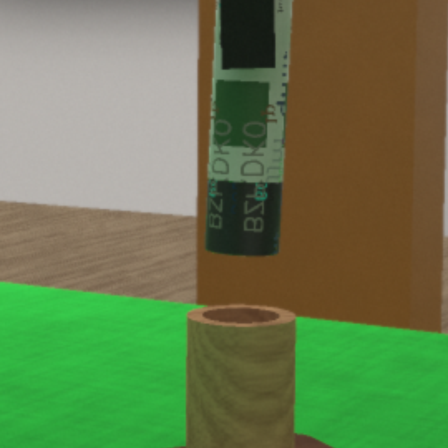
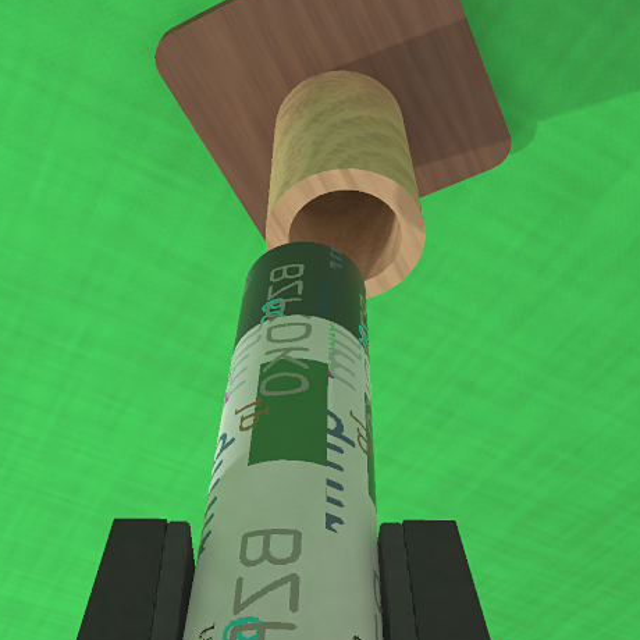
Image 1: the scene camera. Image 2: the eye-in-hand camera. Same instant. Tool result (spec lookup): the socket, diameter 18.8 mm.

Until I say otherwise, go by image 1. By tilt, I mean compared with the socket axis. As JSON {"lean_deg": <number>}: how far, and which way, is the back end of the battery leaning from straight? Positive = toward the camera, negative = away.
{"lean_deg": -2}
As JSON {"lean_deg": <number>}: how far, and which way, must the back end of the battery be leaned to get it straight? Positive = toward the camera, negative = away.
{"lean_deg": 2}
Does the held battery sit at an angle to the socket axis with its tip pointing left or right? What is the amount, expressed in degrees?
2 deg left
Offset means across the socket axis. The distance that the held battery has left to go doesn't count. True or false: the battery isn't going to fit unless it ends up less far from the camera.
True
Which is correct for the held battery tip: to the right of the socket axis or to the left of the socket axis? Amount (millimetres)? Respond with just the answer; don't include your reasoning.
0.0 mm
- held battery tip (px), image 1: (241, 251)
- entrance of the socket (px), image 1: (241, 315)
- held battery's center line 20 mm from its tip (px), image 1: (245, 170)
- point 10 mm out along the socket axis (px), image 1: (241, 274)
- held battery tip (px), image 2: (305, 291)
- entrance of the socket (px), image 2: (345, 239)
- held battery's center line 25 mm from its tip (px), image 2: (297, 408)
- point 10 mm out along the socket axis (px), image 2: (347, 274)
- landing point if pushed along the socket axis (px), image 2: (305, 237)
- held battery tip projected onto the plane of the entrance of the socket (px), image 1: (241, 310)
